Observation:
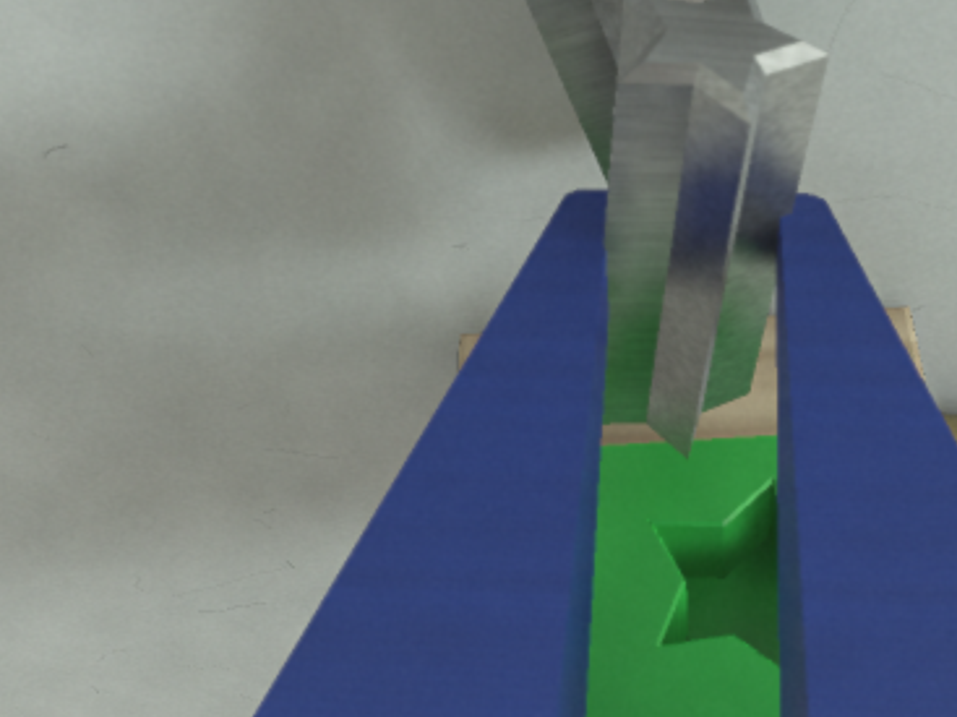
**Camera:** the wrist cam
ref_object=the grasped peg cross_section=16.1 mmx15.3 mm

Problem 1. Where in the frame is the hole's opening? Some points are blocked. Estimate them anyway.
(747, 576)
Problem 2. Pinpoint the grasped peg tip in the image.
(661, 393)
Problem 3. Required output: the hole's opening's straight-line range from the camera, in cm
13.6 cm
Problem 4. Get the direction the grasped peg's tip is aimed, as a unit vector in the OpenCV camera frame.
[-0.08, 0.63, 0.77]
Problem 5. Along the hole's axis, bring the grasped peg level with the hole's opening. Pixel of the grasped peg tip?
(664, 433)
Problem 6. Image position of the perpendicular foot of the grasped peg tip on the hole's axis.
(748, 539)
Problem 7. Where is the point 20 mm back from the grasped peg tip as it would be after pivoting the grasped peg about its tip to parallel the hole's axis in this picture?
(653, 262)
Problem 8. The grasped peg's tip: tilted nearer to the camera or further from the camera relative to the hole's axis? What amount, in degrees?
1° nearer
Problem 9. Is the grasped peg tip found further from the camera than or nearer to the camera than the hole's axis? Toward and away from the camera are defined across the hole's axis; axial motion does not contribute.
further
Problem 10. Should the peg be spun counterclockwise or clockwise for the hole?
Counterclockwise
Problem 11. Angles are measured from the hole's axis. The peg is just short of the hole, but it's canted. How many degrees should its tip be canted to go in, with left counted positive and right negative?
-7°
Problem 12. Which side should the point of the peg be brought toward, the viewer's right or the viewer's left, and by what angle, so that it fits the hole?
The viewer's right, 7°
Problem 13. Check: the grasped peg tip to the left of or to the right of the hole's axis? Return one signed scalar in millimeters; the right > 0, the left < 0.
-7.8
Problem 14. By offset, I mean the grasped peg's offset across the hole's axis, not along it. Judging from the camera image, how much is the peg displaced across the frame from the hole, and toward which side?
7.8 mm toward the left
